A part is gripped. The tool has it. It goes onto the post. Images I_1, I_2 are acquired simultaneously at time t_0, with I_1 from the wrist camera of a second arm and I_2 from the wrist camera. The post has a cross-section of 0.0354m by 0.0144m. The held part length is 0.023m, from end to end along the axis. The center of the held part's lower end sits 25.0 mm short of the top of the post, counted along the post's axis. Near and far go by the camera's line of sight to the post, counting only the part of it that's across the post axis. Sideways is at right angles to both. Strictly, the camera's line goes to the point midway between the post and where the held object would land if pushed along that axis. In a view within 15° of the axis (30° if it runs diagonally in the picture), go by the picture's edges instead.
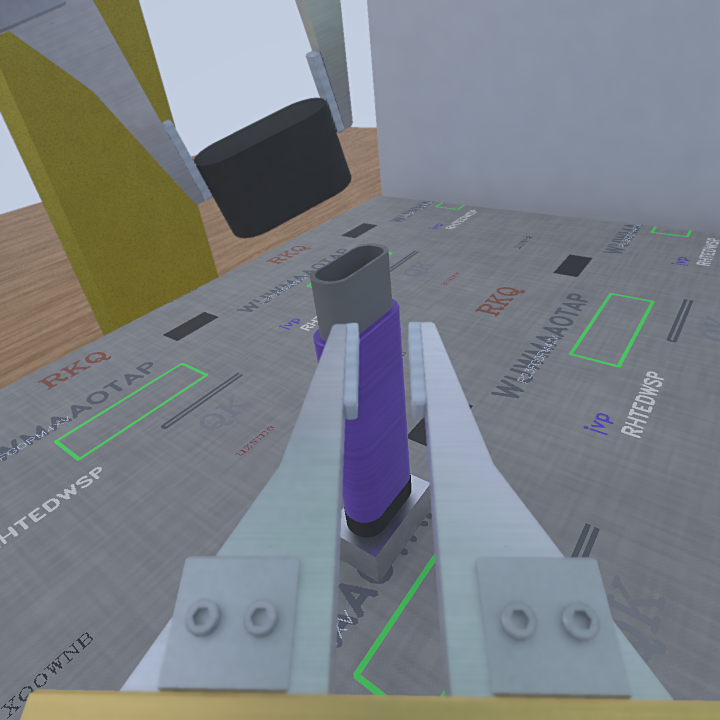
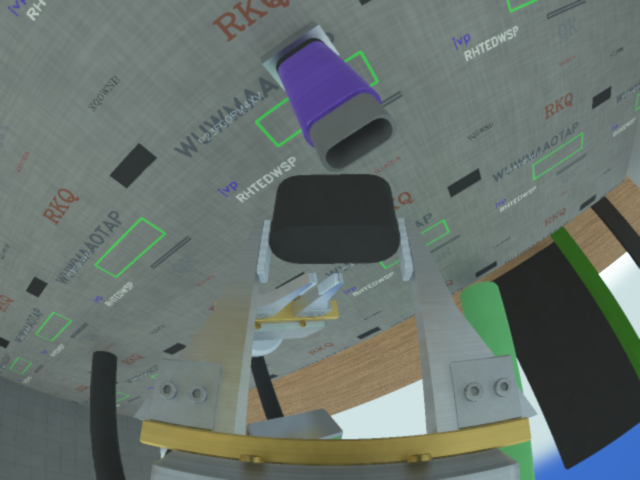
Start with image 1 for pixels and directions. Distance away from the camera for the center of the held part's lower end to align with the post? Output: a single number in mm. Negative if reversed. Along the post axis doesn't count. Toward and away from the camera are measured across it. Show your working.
Image 1: leading end at [292, 203], post at [350, 262]
Image 2: leading end at [334, 194], post at [359, 143]
Let g be the gap along the axis, d the offset away from image 1's camera, and s the offset to the right in image 1
s ≈ -16.0 mm
In image 1 it looks 19.5 mm out along the axis: 0.92 g + 0.39 d + 0.02 s = 19.5
In image 2 it looks 10.3 mm out along the axis: 0.6 g - 0.55 d + 0.58 s = 10.3
Solving: g = 25.1 mm, d = -8.3 mm
Answer: 8.3
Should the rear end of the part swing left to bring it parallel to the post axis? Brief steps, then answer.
Leading end at [292, 203]
20 mm back along its center line: [263, 139]
If it were straight, that would be at [279, 133]
The difference has a component of 16.0 px left
At about 3.57 px/mm, that's 16.0 / 3.57 = 4.5 mm
Its rear end leans asin(4.5 / 20) = 13° that way, so its leading end points right
Answer: no
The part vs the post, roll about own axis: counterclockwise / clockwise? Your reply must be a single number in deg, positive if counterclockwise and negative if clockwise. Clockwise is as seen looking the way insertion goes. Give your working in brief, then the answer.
Across its leading end, its midline runs from [234, 234] to [348, 174]
Matched to the post, that would run from [250, 242] to [329, 170]
So it's rolled about 30° clockwise
Answer: -30
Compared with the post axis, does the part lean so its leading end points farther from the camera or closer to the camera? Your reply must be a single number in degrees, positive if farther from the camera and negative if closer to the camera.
8
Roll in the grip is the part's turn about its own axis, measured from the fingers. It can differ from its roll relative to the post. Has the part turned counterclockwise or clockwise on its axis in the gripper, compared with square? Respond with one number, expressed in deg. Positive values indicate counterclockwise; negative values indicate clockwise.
0
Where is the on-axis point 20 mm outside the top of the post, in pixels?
[343, 205]
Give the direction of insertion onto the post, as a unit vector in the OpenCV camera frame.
[0.10, 0.82, 0.56]
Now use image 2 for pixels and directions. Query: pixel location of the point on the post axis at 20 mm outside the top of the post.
[376, 171]
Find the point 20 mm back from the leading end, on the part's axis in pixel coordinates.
[334, 239]
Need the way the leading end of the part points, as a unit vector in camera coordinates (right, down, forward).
[0.02, -0.79, 0.61]
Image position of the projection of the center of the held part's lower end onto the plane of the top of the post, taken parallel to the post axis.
[317, 156]
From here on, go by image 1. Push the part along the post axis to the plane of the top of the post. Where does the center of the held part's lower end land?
[305, 278]
